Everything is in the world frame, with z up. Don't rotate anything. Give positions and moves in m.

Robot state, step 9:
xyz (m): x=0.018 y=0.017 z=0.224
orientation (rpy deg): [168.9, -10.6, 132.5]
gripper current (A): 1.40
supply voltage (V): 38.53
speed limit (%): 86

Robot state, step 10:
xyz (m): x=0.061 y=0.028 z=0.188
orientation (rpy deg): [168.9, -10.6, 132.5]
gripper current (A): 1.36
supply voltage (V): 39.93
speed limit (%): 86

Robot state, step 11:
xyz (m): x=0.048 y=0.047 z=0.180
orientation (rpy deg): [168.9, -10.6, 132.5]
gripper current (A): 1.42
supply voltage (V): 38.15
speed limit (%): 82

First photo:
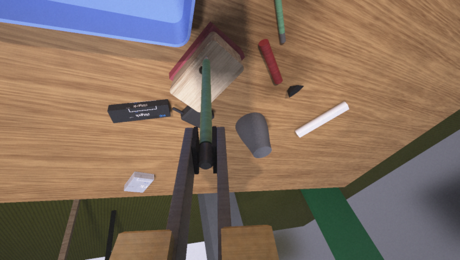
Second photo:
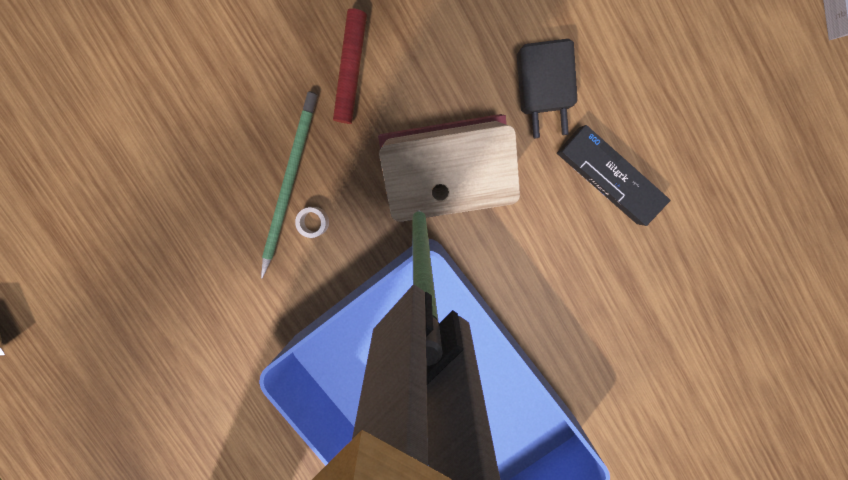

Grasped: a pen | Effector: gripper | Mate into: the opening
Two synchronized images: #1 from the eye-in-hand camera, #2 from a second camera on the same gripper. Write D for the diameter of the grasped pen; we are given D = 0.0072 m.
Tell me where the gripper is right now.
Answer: x=0.048 y=0.047 z=0.180

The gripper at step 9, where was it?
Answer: x=0.018 y=0.017 z=0.224
